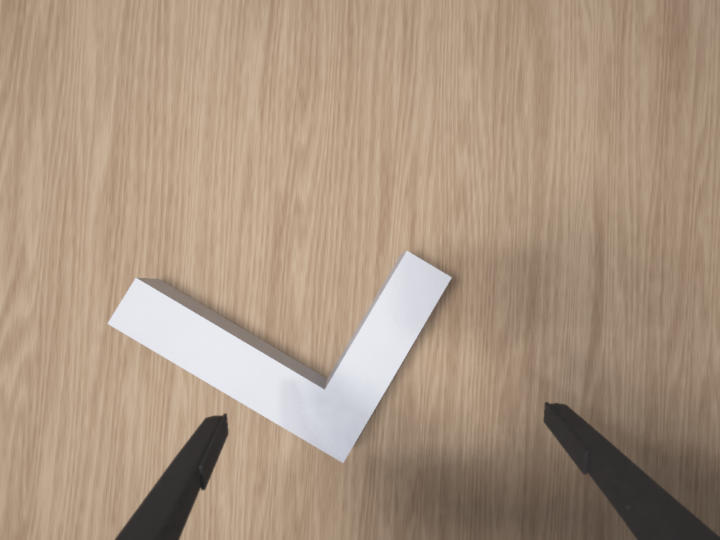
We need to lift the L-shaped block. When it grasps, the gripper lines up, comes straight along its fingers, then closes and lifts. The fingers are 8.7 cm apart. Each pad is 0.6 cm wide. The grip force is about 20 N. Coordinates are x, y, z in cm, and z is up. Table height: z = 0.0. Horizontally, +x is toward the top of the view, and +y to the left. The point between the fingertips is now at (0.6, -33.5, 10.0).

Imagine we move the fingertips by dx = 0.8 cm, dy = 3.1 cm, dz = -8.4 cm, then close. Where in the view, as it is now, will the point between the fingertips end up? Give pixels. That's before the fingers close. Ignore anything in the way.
(301, 349)

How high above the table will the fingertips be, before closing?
1.6 cm

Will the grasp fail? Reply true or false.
true
